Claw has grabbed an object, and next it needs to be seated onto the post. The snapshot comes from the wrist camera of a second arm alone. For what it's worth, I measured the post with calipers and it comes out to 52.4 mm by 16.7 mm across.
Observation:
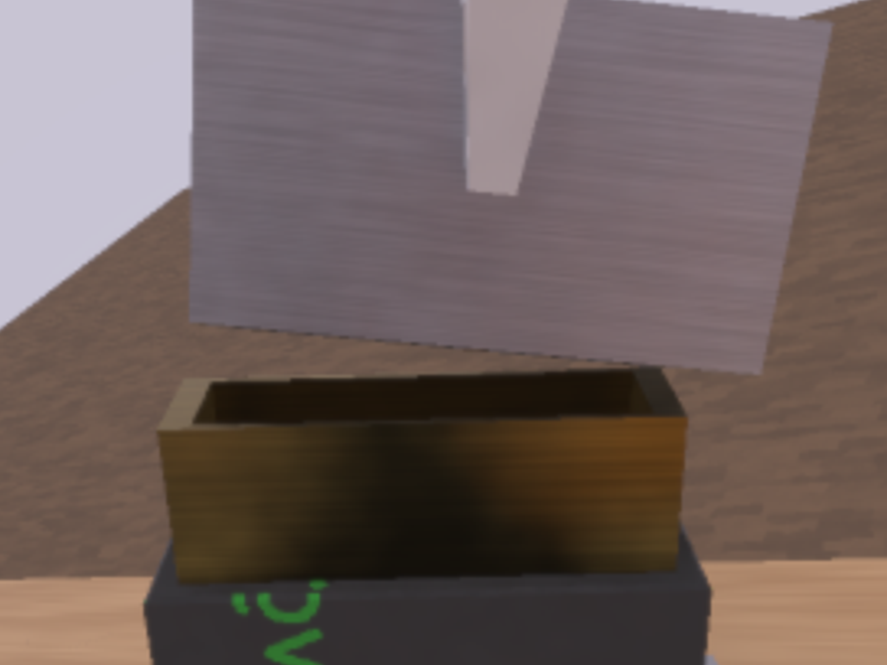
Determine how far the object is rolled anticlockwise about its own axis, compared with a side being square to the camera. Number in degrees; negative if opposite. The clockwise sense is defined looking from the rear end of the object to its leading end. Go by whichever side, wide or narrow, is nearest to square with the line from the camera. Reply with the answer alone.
+4
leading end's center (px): (473, 330)
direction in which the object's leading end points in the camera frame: [-0.10, 0.90, 0.43]
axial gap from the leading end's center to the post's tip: 4.4 mm
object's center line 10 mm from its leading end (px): (483, 234)
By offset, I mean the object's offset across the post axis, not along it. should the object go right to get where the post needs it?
no
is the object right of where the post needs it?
yes
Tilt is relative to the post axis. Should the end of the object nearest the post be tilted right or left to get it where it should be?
right
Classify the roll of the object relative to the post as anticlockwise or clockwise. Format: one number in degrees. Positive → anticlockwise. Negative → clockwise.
+1
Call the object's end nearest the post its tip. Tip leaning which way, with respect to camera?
Toward the camera.
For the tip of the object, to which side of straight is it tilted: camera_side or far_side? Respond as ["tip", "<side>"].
["tip", "camera_side"]
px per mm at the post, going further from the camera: 3.0
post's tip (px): (422, 396)
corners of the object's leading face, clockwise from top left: (218, 287), (712, 334), (760, 377), (189, 324)
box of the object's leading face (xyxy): [189, 287, 760, 377]
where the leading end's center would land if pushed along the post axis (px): (473, 369)
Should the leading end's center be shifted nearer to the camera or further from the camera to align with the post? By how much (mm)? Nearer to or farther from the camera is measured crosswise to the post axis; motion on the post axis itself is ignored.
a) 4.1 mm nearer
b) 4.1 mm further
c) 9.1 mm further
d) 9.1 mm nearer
d
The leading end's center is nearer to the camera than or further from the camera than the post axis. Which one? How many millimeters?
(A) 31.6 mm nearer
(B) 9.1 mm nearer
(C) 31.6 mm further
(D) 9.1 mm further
D
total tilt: 8°
